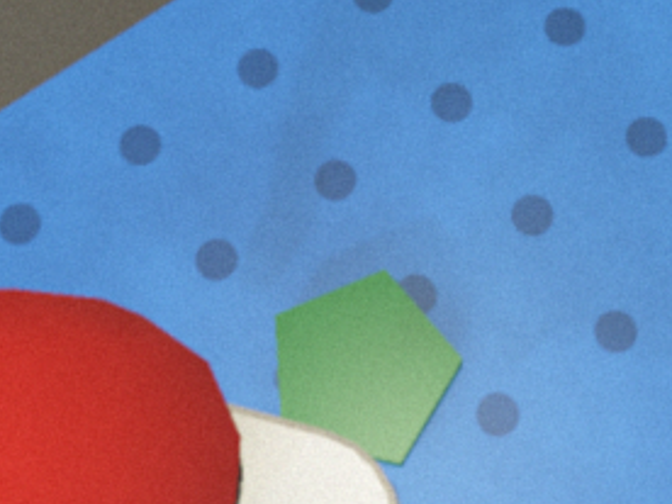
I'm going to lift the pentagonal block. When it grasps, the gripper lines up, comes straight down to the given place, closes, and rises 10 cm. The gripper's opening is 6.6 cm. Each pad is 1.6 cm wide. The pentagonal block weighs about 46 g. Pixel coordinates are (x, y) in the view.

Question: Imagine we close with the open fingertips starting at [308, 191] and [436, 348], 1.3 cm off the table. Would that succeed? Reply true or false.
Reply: false
